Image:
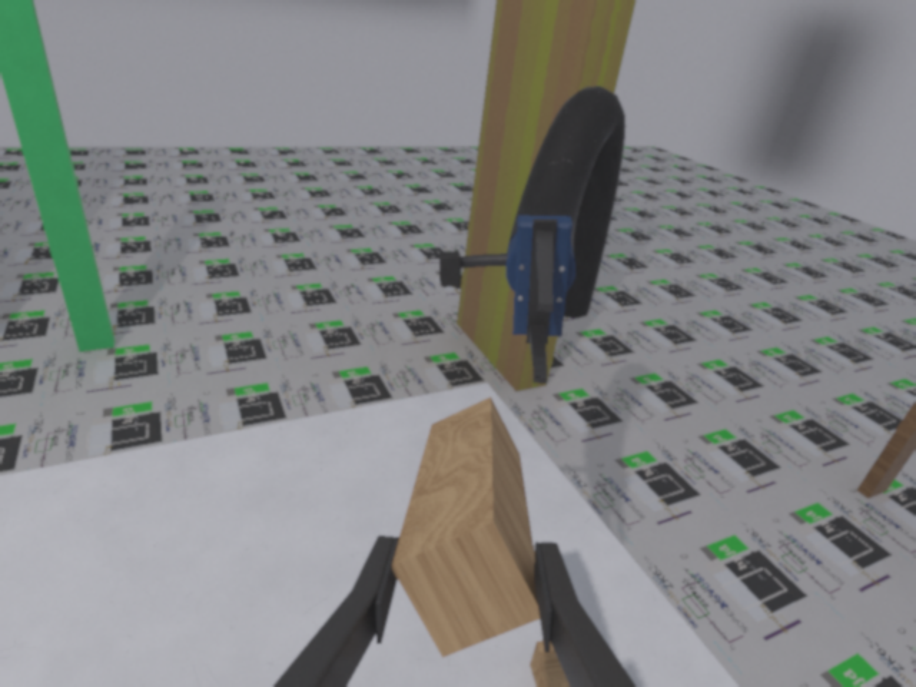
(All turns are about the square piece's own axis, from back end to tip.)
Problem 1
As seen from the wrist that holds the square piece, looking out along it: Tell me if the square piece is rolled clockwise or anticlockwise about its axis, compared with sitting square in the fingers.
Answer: anticlockwise
